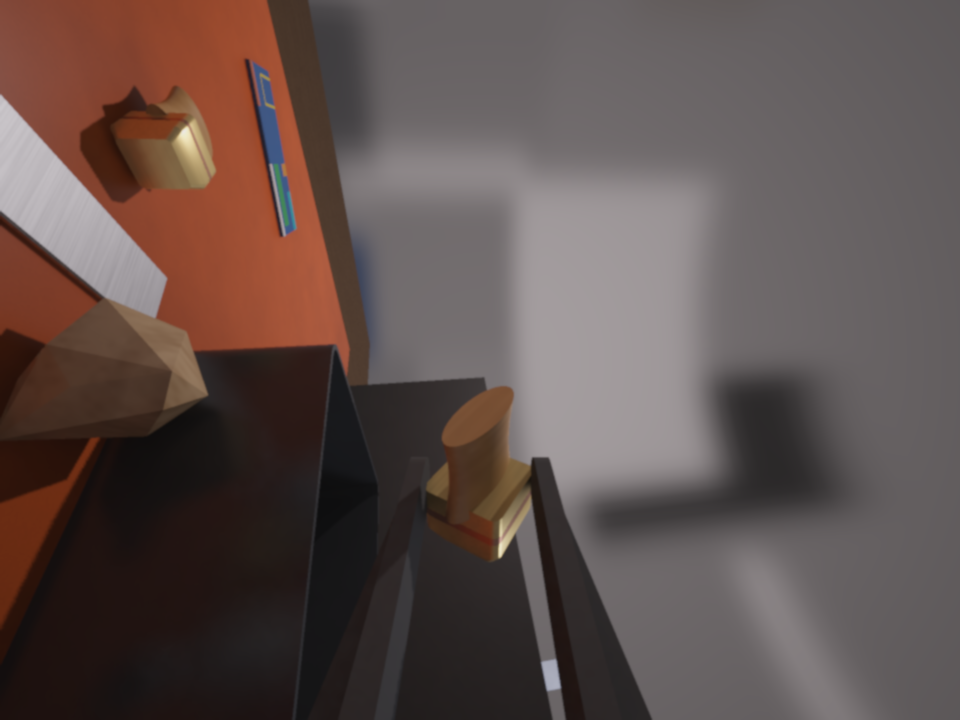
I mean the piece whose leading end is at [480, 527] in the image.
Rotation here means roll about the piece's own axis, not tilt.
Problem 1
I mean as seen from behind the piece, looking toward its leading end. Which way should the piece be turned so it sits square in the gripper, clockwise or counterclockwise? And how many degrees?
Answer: Counterclockwise, 30°

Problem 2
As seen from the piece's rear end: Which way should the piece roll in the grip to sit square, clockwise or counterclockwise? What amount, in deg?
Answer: Counterclockwise, 30°

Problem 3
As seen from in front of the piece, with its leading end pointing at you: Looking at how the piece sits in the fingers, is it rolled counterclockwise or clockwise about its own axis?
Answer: Counterclockwise

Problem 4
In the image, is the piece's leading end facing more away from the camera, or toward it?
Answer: Away

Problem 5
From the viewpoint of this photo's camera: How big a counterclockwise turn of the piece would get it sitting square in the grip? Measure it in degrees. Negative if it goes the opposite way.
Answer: 30
